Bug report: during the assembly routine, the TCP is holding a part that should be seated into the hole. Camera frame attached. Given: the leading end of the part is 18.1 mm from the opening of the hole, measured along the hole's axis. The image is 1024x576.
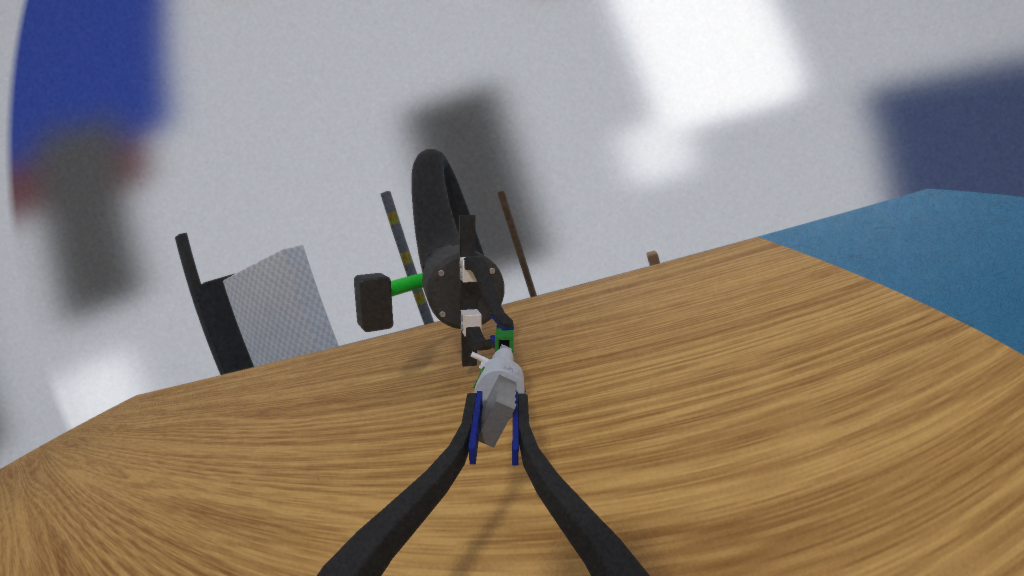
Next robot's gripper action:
Swing the part's back end 6 deg away from the viewer, pivoting on its tip. Twist it 25 deg anticlockwise, as seen from its back end. Move the part 3.7 mm away from the viewer. Then push it straight in.
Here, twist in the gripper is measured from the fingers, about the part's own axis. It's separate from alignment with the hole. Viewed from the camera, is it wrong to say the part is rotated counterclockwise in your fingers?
Yes
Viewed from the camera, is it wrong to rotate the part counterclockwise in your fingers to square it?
No
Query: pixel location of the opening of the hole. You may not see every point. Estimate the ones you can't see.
x=504, y=347
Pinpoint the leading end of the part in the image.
x=503, y=353
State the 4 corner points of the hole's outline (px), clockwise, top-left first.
x=498, y=339, x=509, y=339, x=509, y=354, x=498, y=354
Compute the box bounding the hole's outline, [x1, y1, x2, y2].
[498, 339, 509, 354]
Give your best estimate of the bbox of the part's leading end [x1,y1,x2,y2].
[494, 343, 511, 362]
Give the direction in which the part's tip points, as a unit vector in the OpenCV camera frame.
[0.01, -0.11, 0.99]
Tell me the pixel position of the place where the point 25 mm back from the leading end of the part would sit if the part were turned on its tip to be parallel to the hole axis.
x=501, y=375
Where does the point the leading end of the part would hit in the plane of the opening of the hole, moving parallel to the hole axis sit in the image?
x=504, y=340
